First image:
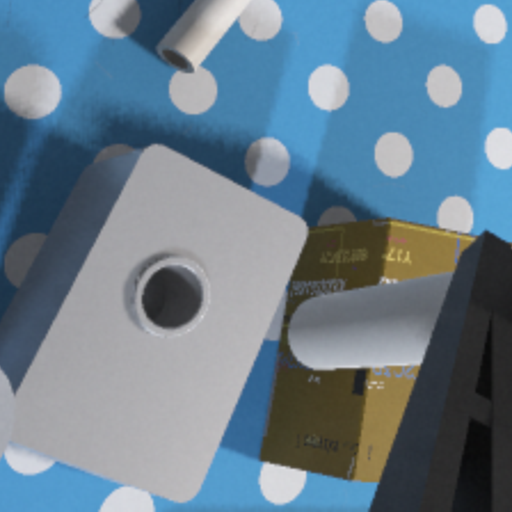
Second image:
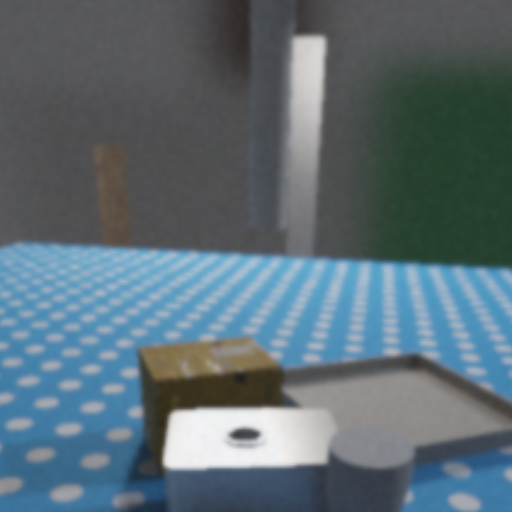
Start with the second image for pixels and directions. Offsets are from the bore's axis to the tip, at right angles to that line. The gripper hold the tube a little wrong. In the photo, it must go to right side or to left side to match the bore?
Left side
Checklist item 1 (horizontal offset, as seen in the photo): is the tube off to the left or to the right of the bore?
Right
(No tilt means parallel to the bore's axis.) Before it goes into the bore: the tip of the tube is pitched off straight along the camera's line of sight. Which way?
Away from the lens
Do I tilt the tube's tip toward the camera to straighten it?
Yes.
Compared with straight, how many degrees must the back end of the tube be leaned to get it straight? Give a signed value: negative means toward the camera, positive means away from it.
+7.1°
